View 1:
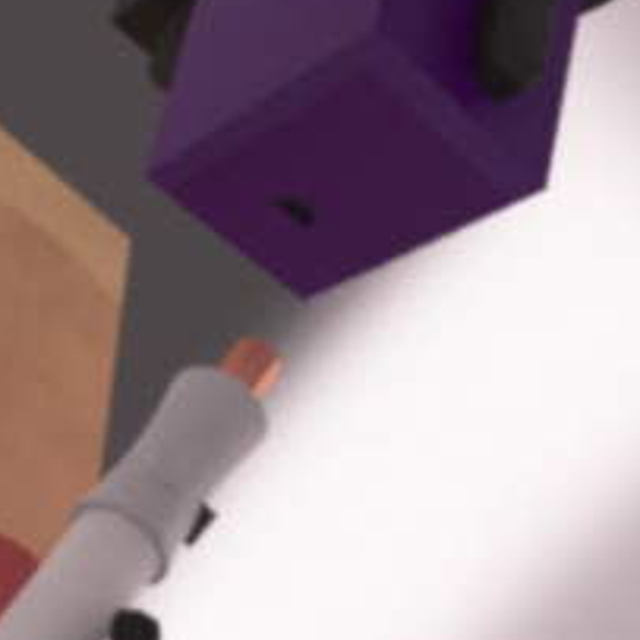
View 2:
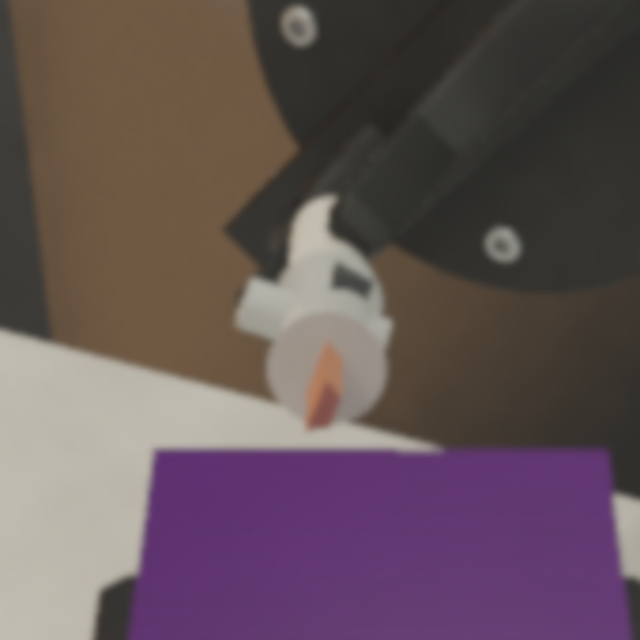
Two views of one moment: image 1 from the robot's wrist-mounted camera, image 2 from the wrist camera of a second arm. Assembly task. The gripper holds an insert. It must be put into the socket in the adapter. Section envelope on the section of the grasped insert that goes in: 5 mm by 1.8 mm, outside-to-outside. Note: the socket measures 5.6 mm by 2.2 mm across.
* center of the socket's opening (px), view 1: (297, 211)
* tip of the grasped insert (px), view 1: (264, 349)
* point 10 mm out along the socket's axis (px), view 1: (276, 290)
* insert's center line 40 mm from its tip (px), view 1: (54, 629)
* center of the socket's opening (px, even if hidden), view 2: (325, 560)
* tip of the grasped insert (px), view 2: (325, 409)
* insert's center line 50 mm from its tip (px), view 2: (329, 244)
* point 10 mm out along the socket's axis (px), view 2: (328, 470)
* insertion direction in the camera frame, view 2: [0.00, 0.77, -0.64]
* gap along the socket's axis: 17 mm
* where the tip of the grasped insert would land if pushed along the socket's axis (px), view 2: (320, 555)
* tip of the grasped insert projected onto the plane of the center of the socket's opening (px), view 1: (298, 215)
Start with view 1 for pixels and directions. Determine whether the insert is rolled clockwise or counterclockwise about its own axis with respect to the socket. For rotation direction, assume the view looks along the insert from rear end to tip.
counterclockwise
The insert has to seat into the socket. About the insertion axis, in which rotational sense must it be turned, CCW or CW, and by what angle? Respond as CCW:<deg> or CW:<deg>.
CW:21
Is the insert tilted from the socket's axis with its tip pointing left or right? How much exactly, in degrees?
right, 17°
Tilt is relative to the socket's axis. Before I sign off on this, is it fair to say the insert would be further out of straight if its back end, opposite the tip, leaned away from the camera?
No
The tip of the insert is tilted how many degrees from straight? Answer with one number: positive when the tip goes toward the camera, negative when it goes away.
-12°
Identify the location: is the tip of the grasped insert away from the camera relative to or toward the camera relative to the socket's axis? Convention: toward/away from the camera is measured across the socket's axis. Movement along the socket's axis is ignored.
away
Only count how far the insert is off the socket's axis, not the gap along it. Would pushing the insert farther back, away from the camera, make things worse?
Yes
